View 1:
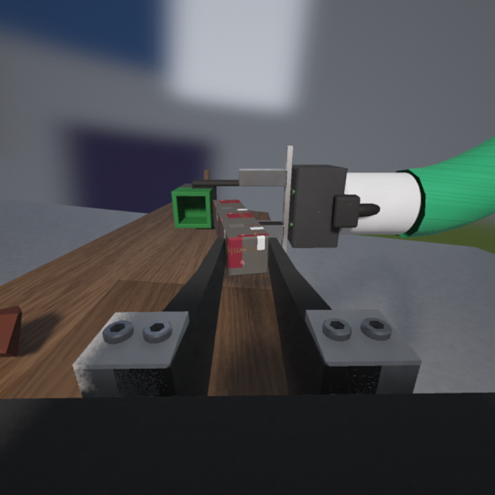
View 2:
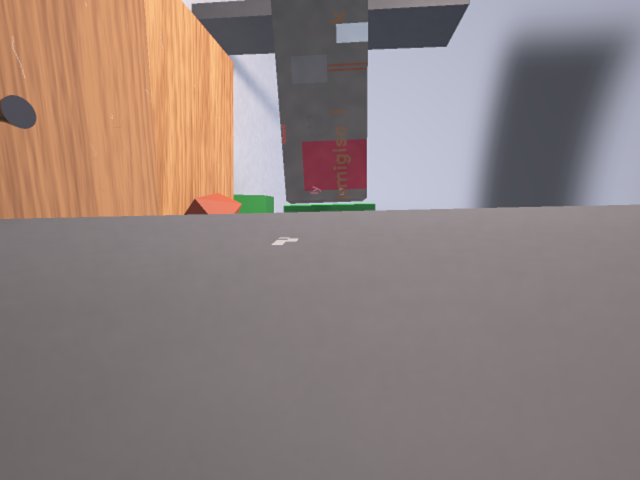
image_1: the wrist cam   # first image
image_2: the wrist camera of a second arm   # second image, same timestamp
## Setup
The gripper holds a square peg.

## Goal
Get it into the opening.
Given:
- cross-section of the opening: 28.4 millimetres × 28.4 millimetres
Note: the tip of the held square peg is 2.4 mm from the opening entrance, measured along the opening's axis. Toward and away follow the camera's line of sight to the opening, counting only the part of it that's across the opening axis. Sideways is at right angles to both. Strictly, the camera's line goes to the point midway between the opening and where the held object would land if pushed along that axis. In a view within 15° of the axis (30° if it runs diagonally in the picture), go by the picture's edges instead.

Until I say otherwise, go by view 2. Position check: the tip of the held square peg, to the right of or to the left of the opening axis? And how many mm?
0.9 mm left

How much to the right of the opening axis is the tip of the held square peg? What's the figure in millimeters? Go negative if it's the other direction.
-0.9

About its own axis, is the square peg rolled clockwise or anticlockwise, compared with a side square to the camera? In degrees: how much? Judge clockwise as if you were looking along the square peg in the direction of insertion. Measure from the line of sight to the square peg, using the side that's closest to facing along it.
1° clockwise

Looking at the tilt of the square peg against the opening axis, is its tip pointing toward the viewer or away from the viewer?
away

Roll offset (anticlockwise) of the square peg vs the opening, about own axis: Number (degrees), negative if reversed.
0

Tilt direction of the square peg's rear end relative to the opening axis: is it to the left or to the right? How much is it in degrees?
1° left

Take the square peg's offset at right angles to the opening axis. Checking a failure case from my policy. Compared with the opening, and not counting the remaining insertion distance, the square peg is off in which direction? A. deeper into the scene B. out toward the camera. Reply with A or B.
B

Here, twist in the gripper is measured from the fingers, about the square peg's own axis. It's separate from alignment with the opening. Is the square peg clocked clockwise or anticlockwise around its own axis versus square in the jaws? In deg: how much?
1° clockwise
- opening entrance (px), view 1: (191, 210)
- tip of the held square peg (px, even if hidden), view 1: (225, 211)
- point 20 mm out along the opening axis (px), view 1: (187, 215)
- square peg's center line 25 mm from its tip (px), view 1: (229, 218)
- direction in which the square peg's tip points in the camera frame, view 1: [-0.20, -0.36, 0.91]
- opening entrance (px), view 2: (329, 203)
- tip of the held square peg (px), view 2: (326, 196)
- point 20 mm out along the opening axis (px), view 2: (328, 160)
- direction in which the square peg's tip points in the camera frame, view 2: [0.04, 0.95, 0.30]
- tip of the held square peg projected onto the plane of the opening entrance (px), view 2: (326, 203)
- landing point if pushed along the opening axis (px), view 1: (226, 211)
